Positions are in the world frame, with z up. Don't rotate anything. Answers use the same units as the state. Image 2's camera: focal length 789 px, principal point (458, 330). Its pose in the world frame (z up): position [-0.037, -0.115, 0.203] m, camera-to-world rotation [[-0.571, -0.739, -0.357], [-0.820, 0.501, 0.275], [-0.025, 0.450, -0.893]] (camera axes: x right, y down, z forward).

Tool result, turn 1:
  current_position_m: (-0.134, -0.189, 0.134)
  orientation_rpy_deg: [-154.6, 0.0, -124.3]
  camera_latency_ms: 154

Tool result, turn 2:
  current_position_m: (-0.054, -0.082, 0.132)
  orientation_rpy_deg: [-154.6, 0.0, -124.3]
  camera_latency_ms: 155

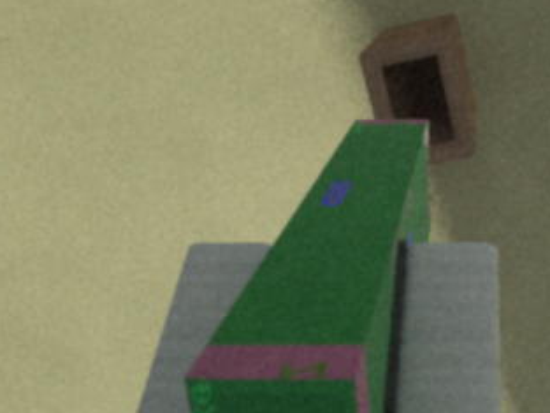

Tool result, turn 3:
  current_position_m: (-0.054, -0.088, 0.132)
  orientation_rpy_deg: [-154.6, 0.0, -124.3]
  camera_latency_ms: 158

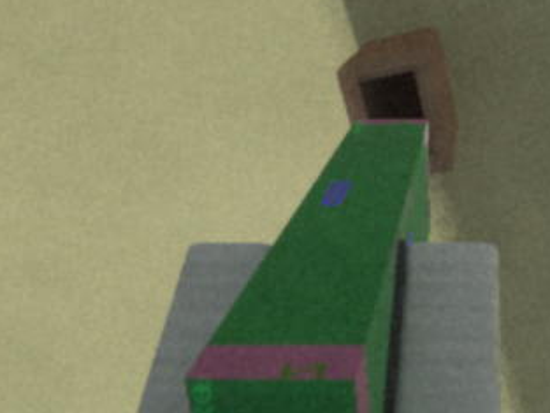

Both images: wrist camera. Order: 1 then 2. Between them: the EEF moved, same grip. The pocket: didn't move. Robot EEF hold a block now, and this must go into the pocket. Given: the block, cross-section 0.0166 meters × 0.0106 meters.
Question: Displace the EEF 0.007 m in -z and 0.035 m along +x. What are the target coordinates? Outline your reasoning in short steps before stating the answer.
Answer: Now at (-0.054, -0.088, 0.132)
Move by (0.035, 0.000, -0.007)
x: -0.054 + 0.035 = -0.019
y: -0.088 + 0.000 = -0.088
z: 0.132 - 0.007 = 0.125
=> (-0.019, -0.088, 0.125)
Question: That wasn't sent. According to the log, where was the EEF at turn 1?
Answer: (-0.134, -0.189, 0.134)
